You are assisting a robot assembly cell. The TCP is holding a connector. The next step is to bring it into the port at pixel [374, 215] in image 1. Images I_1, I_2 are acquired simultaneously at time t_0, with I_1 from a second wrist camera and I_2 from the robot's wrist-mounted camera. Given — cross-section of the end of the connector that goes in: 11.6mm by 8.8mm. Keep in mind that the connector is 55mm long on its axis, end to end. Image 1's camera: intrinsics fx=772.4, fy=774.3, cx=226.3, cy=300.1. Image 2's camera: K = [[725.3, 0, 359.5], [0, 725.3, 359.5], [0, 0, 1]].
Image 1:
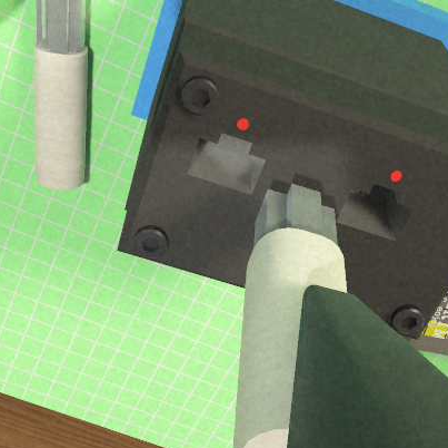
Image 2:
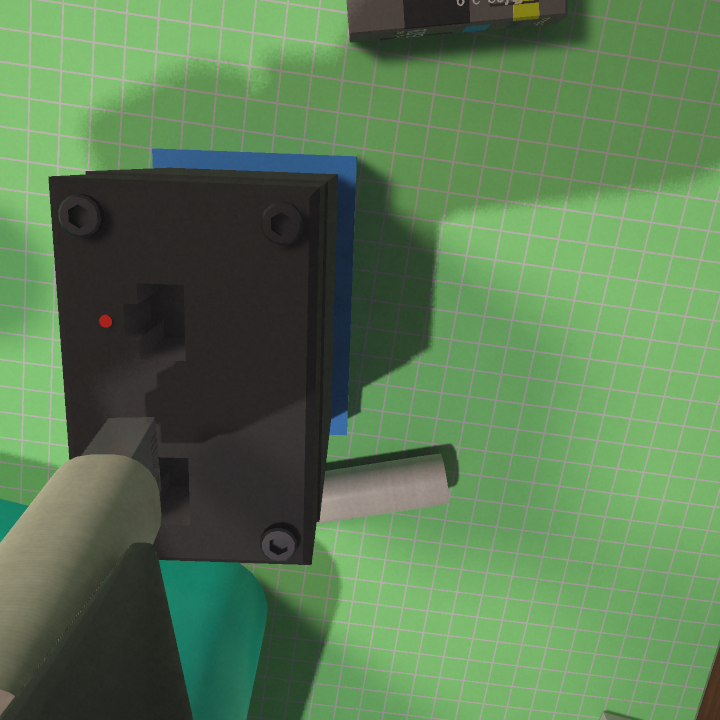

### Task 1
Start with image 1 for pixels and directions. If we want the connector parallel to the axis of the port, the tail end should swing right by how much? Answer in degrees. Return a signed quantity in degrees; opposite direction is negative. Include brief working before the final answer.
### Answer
Tip at [294, 214]
30 mm back along its center line: [295, 329]
If it were straight, that would be at [306, 323]
The difference has a component of 12.7 px left
At about 7.36 px/mm, that's 12.7 / 7.36 = 1.7 mm
Its tail end leans asin(1.7 / 30) = 3° that way, so its tip points right
Answer: 3

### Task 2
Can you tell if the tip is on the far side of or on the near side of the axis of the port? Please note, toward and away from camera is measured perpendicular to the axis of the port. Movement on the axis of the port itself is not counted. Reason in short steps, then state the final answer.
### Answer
Image 1: tip at [294, 214], port at [374, 215]
Image 2: tip at [135, 453], port at [161, 322]
Let g be the gap along the axis, d the offset away from image 1's camera, and s the offset to the right in image 1
s ≈ -13.6 mm
In image 1 it looks -4.0 mm out along the axis: 0.51 g + 0.86 d + 0.08 s = -4.0
In image 2 it looks 15.4 mm out along the axis: 0.34 g - 0.94 d - 0.11 s = 15.4
Solving: g = 11.9 mm, d = -10.5 mm
Answer: near side

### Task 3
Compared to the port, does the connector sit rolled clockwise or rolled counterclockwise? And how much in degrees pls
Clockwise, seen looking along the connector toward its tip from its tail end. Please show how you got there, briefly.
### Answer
Across its tip, its midline runs from [261, 204] to [327, 224]
Matched to the port, that would run from [262, 203] to [326, 225]
So it's rolled about 2° counterclockwise
Answer: counterclockwise, 2°

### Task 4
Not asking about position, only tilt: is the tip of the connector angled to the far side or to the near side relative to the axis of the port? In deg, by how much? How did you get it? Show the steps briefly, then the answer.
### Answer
If it were straight, the connector would be seen about 29° from end-on
It's seen about 31° from end-on
Its tail end leans 31 - 29 = 2° to the far side, so its tip points to the near side
Answer: near side, 2°
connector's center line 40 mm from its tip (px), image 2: [34, 630]
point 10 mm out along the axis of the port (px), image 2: [143, 337]
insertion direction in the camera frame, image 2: [0.00, -0.27, 0.96]
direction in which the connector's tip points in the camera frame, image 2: [-0.05, -0.30, 0.95]
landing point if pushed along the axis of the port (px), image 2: [157, 424]
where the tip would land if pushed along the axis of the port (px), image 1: [290, 181]

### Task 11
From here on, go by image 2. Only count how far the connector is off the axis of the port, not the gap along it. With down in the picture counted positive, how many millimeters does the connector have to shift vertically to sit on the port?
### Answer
-17.1 mm

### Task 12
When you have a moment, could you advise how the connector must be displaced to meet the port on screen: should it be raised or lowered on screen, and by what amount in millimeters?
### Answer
Raised, 17.1 mm
